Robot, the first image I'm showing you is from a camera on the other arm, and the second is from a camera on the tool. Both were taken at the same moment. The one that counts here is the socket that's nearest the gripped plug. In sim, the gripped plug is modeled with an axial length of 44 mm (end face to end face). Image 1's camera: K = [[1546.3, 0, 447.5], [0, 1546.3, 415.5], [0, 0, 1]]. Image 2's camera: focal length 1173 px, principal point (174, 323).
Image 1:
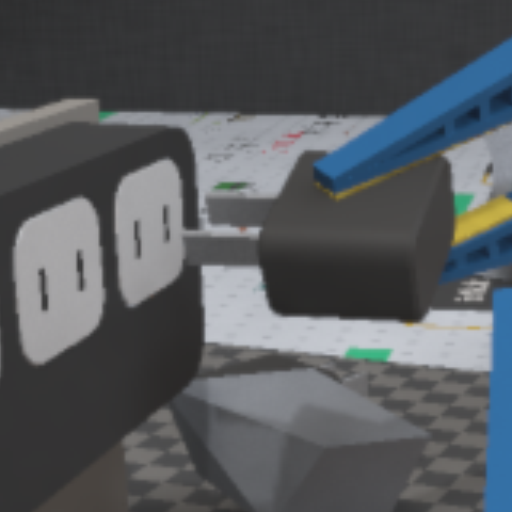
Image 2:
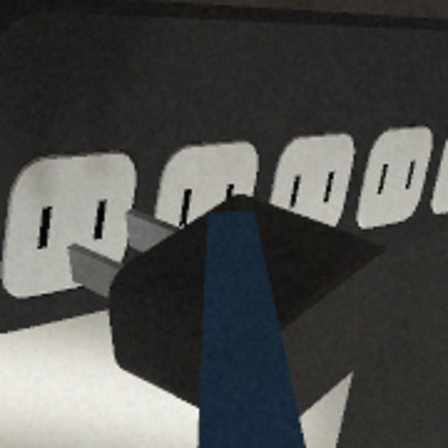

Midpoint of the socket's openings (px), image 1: (152, 231)
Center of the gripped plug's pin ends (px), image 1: (196, 227)
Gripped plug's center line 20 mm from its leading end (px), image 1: (302, 232)
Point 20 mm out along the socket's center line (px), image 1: (257, 237)
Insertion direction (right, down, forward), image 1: [-0.97, -0.08, 0.22]
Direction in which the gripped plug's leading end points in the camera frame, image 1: [-0.98, -0.06, 0.21]
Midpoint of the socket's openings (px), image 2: (73, 223)
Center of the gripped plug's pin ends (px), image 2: (100, 243)
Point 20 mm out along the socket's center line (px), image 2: (165, 261)
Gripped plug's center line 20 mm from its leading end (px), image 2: (196, 285)
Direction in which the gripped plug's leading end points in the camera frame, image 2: [-0.74, -0.34, 0.58]
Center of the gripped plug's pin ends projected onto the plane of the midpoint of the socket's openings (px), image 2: (66, 229)
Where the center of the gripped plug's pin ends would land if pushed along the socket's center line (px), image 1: (155, 225)
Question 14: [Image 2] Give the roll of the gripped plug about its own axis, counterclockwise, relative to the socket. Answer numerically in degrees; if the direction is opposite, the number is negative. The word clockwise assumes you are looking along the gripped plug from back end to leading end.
20
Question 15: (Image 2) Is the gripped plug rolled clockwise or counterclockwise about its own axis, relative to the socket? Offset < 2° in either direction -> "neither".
Counterclockwise
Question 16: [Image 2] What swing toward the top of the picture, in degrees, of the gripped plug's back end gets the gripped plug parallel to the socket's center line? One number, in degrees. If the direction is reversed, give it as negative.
1
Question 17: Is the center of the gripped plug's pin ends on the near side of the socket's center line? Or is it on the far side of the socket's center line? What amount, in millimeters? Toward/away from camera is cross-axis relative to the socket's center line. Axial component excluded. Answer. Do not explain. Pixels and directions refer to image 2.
1.1 mm to the near side
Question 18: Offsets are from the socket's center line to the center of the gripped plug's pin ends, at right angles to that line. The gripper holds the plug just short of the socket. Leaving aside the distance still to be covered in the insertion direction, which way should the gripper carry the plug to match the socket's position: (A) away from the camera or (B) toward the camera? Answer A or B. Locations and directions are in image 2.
A
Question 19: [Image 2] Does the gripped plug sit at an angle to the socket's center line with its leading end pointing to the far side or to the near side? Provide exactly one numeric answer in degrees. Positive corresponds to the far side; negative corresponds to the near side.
1
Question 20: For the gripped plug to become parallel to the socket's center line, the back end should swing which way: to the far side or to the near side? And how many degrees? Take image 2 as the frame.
1° to the far side
